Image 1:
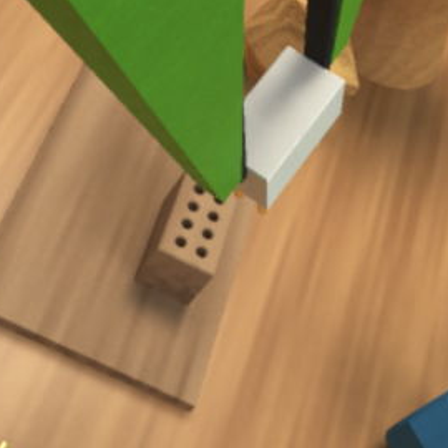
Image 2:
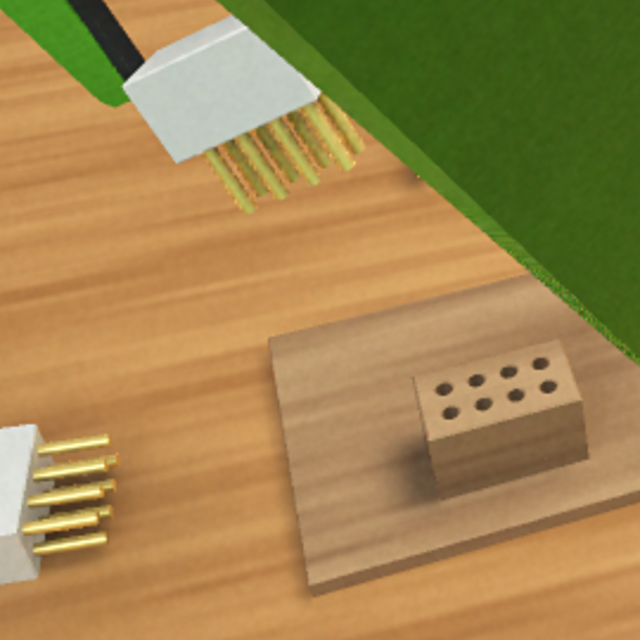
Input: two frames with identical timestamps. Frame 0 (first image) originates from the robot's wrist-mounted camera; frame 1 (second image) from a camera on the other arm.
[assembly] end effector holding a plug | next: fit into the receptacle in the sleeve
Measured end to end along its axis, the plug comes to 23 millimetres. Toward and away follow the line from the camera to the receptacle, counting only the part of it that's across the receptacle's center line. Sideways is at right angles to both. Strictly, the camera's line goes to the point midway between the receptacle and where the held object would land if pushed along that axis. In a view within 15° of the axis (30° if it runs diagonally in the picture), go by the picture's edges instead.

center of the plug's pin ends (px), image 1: (276, 167)
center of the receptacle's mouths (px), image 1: (200, 219)
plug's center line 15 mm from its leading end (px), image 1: (277, 131)
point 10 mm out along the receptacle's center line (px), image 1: (219, 196)
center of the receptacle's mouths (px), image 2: (495, 386)
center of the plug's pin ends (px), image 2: (305, 180)
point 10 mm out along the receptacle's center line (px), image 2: (487, 342)
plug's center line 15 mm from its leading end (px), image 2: (241, 85)
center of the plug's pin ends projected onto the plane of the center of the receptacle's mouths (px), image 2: (367, 418)
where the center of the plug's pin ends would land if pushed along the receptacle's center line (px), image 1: (173, 290)
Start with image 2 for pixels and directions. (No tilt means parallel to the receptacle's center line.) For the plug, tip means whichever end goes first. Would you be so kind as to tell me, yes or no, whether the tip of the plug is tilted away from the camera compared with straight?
No
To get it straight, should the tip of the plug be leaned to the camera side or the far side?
Lean it 22° to the far side.
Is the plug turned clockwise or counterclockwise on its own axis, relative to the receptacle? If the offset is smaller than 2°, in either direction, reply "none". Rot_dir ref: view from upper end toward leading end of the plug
clockwise
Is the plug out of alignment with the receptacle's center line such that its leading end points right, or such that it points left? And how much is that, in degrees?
20° right
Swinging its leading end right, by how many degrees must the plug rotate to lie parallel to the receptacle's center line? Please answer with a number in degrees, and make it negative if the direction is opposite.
-20
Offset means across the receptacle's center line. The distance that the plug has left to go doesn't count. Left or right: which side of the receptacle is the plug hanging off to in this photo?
left
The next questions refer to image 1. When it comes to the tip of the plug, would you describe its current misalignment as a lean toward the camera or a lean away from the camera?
Away
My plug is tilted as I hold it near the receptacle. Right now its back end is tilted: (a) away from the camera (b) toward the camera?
b
